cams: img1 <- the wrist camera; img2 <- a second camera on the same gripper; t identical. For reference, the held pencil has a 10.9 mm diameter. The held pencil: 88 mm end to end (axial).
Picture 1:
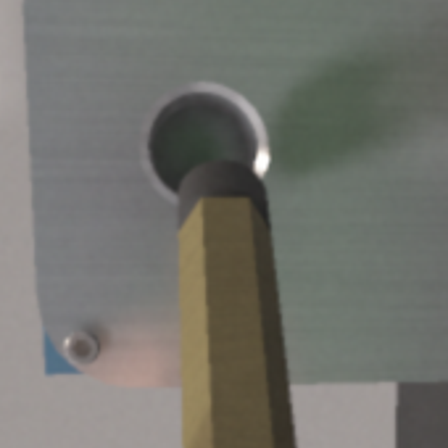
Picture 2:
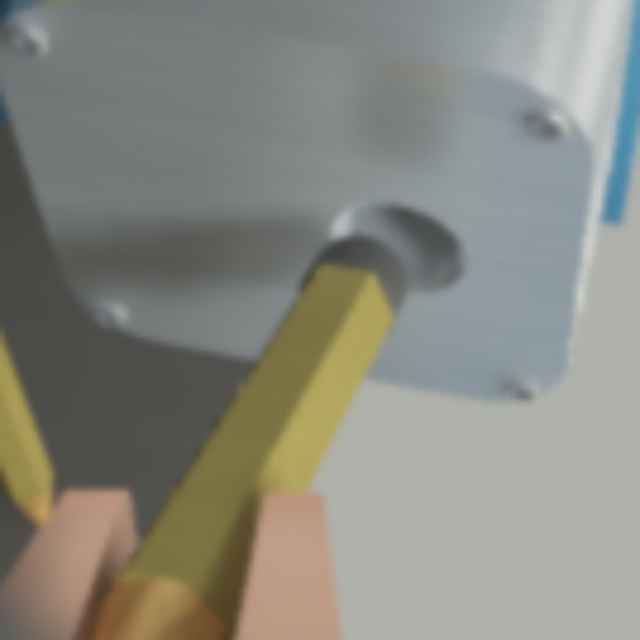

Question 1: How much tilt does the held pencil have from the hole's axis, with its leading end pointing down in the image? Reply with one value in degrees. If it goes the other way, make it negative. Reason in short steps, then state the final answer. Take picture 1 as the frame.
Leading end at [222, 195]
30 mm back along its center line: [232, 336]
If it were straight, that would be at [231, 198]
The difference has a component of 141.1 px down in the image
At about 9.63 px/mm, that's 141.1 / 9.63 = 14.7 mm
Its back end leans asin(14.7 / 30) = 29° that way, so its leading end points up in the image
Answer: -29
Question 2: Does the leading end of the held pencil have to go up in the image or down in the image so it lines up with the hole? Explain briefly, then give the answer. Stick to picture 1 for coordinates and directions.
Leading end at [222, 195], hole at [203, 147]
Gap along the axis ≈ 9.0 mm
Pushed straight in, it lands at [220, 194]
Its miss has a component of 46.7 px down in the image
Scale that way ≈ 7.87 px/mm
Offset = 46.7 / 7.87 = 5.9 mm
Answer: Up
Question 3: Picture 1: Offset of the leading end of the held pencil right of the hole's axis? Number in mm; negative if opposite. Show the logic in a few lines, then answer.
Leading end at [222, 195], hole at [203, 147]
Gap along the axis ≈ 9.0 mm
Pushed straight in, it lands at [220, 194]
Its miss has a component of 15.3 px right
Scale that way ≈ 7.84 px/mm
Offset = 15.3 / 7.84 = 2.0 mm
Answer: +2.0
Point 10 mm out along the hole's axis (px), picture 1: [205, 145]
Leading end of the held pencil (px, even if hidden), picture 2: [362, 276]
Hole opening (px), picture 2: [398, 250]
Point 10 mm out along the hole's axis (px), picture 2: [379, 318]
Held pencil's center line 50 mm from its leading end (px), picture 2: [231, 508]
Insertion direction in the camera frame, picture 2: [0.21, -0.84, 0.50]
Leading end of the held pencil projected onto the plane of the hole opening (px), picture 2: [380, 215]
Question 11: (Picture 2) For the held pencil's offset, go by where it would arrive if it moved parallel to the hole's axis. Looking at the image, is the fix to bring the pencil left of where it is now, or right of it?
The fix is to bring it right.
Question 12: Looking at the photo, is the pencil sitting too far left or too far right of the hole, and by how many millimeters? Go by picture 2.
Too far left, 3.1 mm
